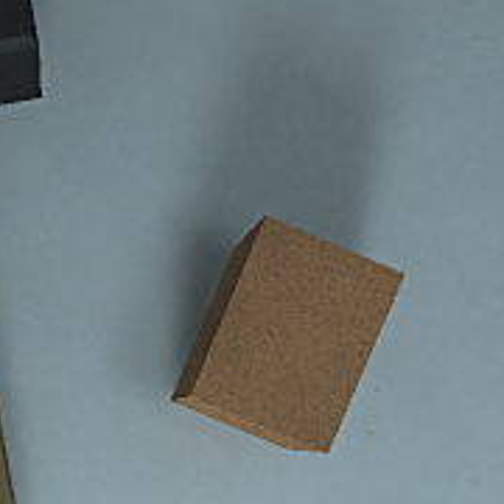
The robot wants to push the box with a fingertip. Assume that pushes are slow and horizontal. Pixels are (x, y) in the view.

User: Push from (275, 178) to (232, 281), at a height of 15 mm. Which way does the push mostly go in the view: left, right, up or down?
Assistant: down

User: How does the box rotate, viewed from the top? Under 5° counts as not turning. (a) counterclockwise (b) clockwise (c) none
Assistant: a
